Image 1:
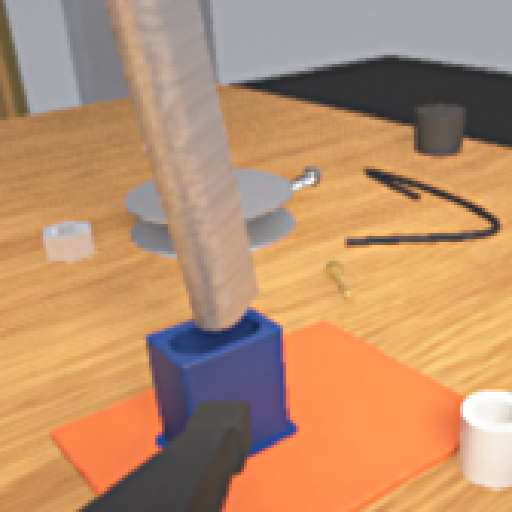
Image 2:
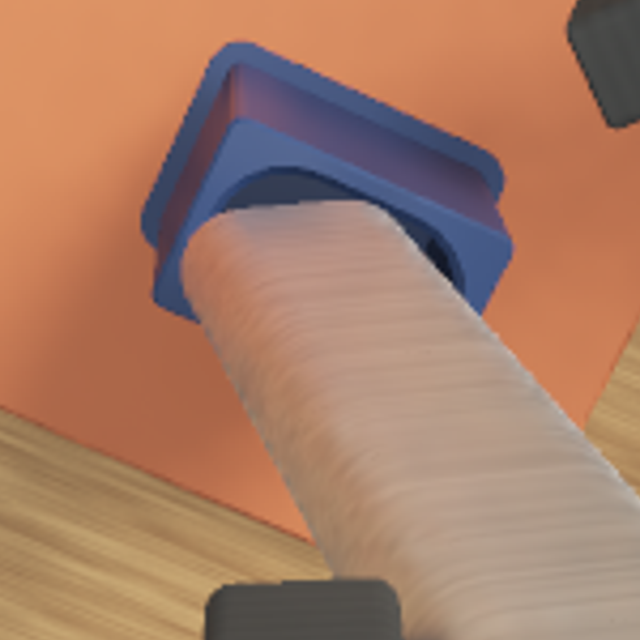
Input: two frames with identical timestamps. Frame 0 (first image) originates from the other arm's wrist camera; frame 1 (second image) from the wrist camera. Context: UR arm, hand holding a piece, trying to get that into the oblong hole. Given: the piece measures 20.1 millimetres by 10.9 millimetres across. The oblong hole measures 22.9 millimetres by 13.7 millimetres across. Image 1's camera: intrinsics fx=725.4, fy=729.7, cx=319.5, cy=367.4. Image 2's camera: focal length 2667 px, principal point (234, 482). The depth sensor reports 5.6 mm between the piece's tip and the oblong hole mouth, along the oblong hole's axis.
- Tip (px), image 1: (227, 305)
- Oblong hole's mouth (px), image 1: (214, 331)
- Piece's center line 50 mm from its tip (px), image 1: (174, 91)
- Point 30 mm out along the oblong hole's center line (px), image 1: (199, 209)
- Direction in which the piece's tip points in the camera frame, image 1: [0.13, 0.77, 0.62]
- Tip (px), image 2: (294, 265)
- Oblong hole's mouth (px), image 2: (332, 272)
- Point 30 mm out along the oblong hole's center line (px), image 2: (346, 362)
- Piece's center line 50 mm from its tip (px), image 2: (421, 447)
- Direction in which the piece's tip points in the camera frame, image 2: [-0.16, -0.33, 0.93]
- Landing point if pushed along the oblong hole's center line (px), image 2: (292, 250)
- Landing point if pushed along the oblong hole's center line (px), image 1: (230, 326)
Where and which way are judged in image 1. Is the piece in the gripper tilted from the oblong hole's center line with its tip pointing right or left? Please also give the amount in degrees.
Right, 7°
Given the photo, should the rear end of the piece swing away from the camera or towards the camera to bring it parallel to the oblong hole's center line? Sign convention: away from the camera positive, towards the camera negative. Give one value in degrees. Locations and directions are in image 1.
+6
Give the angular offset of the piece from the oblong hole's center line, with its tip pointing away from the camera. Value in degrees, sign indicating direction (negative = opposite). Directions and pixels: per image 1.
+6
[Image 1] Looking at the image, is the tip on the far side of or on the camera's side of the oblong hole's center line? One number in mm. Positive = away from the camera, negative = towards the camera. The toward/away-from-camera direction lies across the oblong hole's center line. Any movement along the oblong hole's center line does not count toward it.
+2
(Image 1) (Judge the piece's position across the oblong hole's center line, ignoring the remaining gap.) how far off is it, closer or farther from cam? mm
farther, 2 mm
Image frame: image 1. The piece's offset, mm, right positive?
4 mm
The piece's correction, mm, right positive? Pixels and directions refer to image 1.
-4 mm
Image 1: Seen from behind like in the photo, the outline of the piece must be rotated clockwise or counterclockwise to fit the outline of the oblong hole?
clockwise
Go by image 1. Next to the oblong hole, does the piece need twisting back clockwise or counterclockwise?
clockwise
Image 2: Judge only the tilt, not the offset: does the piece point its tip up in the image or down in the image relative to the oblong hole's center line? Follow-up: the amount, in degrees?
Up, 1°
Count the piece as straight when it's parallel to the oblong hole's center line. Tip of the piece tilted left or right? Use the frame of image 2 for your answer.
Left
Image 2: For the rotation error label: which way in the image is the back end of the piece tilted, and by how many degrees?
Right, 9°
